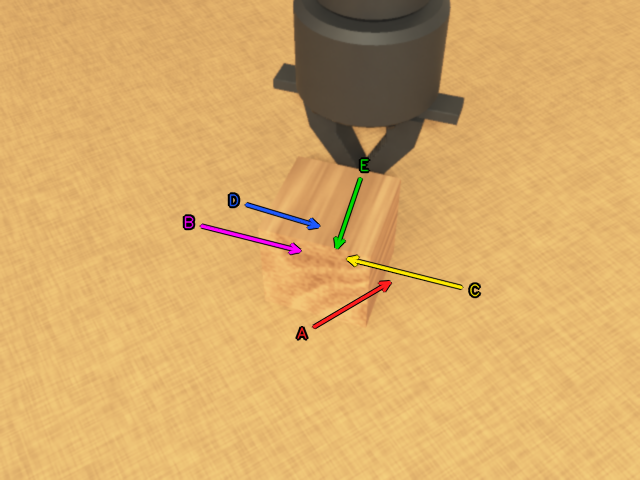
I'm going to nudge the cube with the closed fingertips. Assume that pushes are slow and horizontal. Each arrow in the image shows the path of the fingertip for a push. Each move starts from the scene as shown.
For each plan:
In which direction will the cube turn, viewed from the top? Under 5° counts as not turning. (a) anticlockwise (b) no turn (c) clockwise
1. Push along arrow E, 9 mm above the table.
b
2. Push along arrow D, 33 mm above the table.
b
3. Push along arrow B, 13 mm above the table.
b
